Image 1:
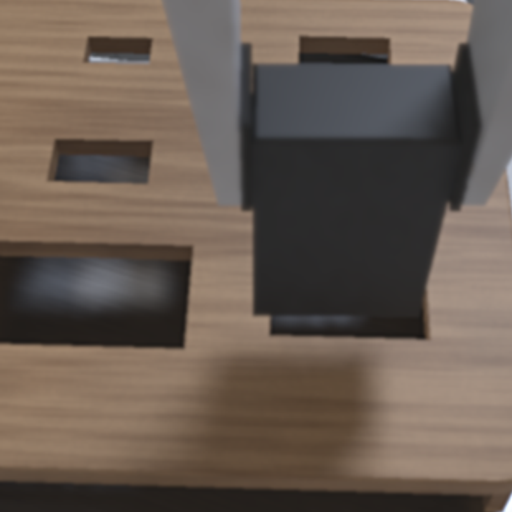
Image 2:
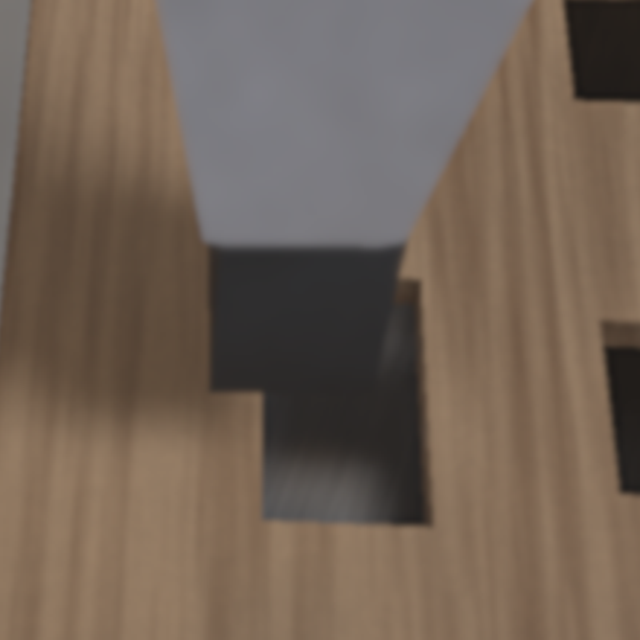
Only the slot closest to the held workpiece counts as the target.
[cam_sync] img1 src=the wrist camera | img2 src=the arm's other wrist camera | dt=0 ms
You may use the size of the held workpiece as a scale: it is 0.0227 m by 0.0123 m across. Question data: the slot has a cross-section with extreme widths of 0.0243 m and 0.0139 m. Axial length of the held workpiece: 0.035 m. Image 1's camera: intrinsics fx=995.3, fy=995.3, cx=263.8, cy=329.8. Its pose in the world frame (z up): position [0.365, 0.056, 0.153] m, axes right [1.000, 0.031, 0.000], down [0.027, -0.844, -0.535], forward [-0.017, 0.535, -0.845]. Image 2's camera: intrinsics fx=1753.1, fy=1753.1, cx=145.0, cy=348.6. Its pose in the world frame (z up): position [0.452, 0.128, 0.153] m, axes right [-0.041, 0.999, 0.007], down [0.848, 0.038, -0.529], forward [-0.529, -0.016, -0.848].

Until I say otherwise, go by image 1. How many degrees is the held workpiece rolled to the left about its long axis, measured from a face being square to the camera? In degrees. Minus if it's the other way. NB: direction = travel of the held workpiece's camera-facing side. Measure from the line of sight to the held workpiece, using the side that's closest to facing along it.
-8
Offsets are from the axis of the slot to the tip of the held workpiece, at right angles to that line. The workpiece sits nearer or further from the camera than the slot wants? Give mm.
Nearer, 6.3 mm.
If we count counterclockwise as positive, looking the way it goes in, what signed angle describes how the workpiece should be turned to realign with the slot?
-2°
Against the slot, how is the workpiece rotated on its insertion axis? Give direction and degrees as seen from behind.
Anticlockwise 2°
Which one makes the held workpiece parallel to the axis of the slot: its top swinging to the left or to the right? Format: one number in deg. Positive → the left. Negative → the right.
0
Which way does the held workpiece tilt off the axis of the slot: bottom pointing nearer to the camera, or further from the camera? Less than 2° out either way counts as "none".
none
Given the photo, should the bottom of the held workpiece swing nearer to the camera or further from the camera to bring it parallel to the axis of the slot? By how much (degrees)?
0°
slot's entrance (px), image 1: (349, 299)
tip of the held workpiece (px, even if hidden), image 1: (334, 281)
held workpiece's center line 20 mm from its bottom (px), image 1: (344, 188)
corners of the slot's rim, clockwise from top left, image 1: (271, 261), (425, 265), (430, 340), (269, 335)
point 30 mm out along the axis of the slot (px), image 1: (365, 169)
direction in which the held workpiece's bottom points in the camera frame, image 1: [-0.01, 0.53, 0.85]
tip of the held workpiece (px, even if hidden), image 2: (285, 273)
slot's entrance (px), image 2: (344, 394)
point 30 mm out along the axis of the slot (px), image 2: (388, 177)
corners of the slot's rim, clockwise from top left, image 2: (263, 272), (421, 278), (433, 527), (261, 520)
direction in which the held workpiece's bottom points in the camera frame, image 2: [-0.01, 0.52, 0.85]
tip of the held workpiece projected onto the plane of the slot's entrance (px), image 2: (273, 360)
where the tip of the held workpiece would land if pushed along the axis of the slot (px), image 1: (328, 332)
